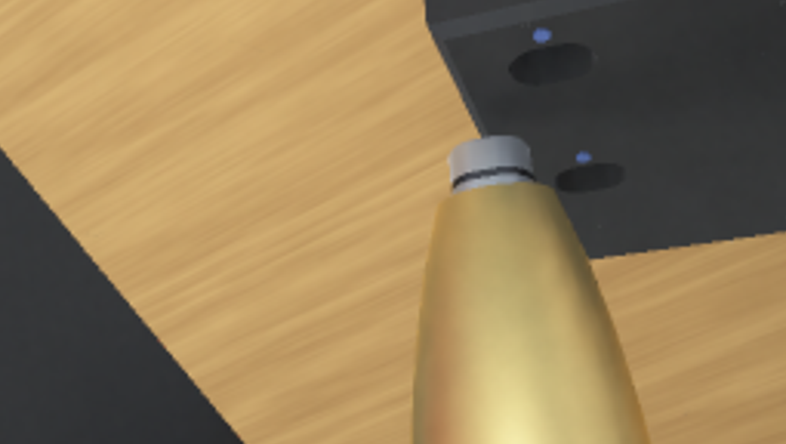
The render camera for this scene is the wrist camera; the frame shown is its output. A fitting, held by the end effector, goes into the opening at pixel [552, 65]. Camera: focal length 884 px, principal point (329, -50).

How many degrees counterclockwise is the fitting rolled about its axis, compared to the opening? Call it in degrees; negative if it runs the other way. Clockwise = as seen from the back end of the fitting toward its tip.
1
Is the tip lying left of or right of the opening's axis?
Left
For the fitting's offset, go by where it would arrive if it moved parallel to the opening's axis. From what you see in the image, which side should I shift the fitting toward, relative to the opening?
The right
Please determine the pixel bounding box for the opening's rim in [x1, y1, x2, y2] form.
[509, 43, 596, 85]
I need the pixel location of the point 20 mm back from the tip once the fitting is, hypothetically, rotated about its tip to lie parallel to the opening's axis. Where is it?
(508, 308)
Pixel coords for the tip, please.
(488, 151)
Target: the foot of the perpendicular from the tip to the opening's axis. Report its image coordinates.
(560, 108)
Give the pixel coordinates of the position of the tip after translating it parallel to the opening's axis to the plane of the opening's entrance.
(483, 109)
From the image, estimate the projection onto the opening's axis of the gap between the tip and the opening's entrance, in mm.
6
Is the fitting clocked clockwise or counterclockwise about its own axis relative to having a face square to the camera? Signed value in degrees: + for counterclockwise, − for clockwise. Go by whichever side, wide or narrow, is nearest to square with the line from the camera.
10
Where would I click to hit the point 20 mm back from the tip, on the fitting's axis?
(508, 308)
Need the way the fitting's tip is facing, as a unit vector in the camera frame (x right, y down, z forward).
[0.01, -0.73, 0.68]
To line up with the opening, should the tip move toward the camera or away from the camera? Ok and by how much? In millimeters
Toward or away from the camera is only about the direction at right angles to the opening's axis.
8 mm toward
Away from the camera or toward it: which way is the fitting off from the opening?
away
